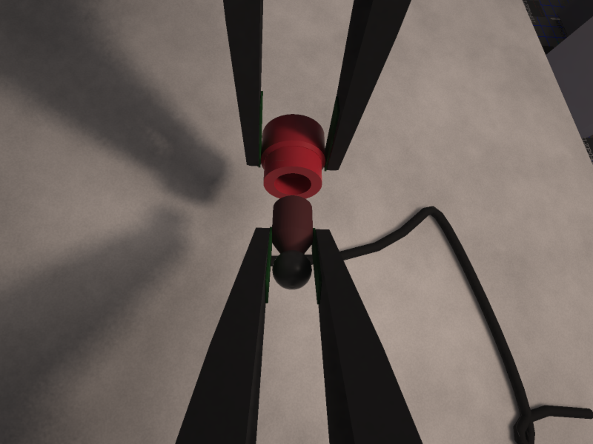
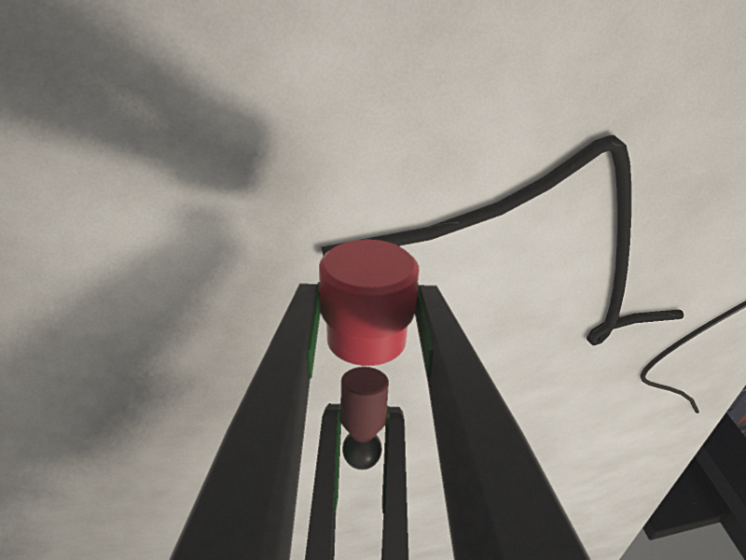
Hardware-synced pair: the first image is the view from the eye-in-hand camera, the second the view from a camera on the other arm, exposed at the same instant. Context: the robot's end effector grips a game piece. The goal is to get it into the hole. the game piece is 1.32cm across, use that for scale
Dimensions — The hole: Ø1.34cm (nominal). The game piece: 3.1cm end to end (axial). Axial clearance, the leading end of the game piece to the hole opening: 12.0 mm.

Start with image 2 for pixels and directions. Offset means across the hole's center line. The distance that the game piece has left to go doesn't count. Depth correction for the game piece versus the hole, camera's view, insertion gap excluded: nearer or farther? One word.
farther
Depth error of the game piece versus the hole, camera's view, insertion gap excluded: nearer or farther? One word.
nearer
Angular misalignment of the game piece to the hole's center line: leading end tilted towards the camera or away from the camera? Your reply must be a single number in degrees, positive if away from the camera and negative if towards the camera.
9.7
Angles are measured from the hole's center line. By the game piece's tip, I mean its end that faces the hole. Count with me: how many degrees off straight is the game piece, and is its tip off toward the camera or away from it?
9.7 degrees, away from the camera.
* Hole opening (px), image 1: [292, 184]
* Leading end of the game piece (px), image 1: [292, 207]
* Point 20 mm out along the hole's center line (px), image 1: [292, 233]
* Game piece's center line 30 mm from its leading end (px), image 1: [291, 285]
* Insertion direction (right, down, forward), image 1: [0.01, -0.87, 0.50]
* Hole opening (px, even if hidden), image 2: [366, 338]
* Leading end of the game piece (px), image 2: [364, 379]
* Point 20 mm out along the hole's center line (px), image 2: [364, 391]
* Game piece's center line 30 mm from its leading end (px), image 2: [361, 462]
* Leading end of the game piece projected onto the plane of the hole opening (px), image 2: [366, 346]
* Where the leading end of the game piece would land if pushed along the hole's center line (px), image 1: [292, 179]
